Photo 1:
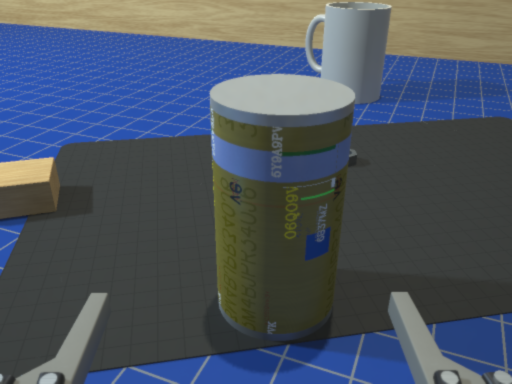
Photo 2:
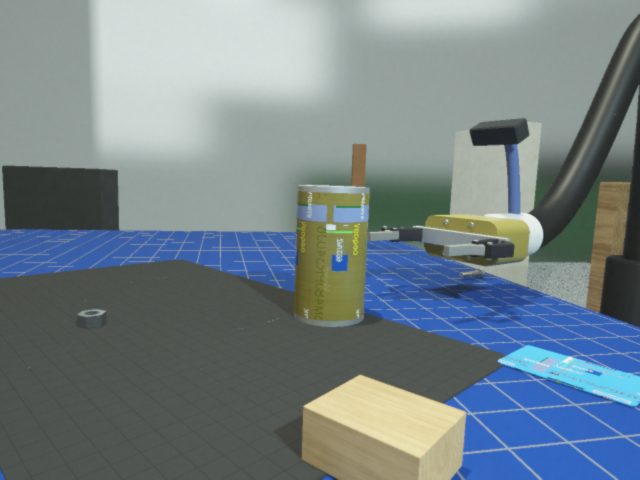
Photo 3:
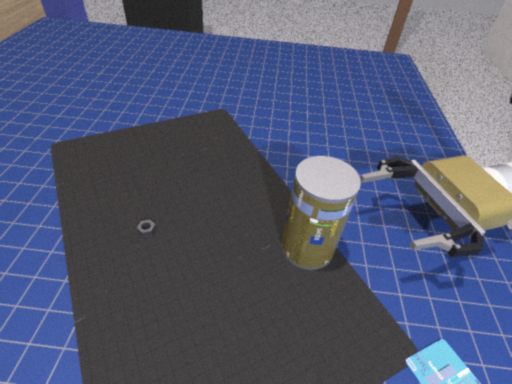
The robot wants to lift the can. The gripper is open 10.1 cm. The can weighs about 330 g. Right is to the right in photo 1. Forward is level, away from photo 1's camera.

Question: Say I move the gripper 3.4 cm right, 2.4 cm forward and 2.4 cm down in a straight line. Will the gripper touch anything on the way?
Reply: No.
